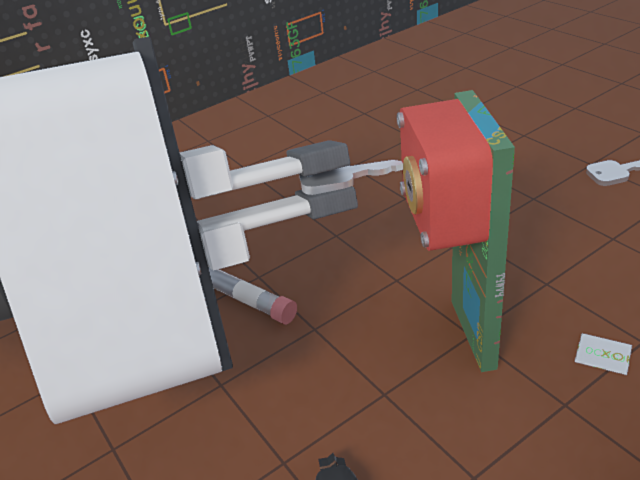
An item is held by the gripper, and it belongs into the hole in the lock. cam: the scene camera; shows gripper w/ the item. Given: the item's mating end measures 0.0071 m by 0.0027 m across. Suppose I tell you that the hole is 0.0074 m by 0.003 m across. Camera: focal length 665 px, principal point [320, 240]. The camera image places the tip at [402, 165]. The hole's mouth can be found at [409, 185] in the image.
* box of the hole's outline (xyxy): [407, 177, 411, 193]
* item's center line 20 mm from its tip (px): [354, 172]
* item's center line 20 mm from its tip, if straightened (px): [354, 173]
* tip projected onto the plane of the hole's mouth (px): [404, 165]
